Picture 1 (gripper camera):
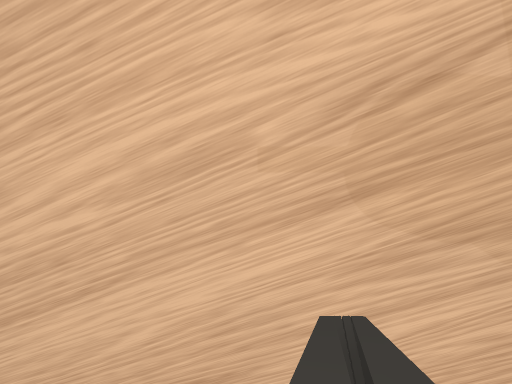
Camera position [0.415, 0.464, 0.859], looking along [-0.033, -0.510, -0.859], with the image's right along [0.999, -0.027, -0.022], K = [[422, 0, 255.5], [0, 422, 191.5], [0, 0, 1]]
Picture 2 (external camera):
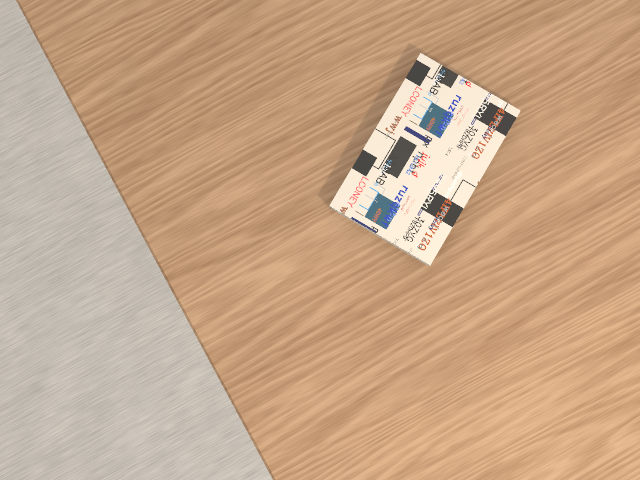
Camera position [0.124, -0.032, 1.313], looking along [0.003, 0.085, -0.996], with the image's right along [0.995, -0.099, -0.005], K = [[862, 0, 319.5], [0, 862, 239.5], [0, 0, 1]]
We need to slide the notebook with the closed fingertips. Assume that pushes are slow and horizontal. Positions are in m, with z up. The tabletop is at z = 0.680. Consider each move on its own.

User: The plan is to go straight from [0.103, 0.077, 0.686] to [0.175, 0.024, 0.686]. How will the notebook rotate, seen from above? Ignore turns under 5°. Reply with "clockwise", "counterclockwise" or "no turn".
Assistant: counterclockwise

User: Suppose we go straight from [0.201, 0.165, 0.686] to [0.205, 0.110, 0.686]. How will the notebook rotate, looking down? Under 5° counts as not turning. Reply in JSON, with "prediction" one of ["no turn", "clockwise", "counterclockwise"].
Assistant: {"prediction": "clockwise"}

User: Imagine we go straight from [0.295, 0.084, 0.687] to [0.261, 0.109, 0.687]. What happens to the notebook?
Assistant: It slides, and turns counterclockwise by about 15° (seen from above).

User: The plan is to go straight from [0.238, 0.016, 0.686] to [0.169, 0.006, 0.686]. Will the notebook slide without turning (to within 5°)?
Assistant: No.

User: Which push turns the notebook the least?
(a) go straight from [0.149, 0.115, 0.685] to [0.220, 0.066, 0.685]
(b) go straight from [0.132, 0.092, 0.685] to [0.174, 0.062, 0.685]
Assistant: (a)

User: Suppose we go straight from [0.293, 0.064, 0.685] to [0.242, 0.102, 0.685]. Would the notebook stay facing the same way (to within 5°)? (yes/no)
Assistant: no

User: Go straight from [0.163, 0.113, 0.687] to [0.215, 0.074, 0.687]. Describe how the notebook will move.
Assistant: It slides, and turns clockwise by about 10° (seen from above).

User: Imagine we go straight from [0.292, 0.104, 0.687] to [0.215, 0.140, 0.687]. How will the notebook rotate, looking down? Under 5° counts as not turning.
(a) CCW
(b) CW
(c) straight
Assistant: a

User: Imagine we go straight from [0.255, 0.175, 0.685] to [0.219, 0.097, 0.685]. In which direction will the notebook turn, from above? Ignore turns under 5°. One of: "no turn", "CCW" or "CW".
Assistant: no turn

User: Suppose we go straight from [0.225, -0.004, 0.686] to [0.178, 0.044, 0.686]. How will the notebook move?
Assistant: It slides, and turns clockwise by about 30° (seen from above).

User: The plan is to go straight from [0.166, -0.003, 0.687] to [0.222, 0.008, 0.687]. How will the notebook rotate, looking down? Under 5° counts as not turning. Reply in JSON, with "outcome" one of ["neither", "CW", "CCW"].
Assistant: {"outcome": "CCW"}
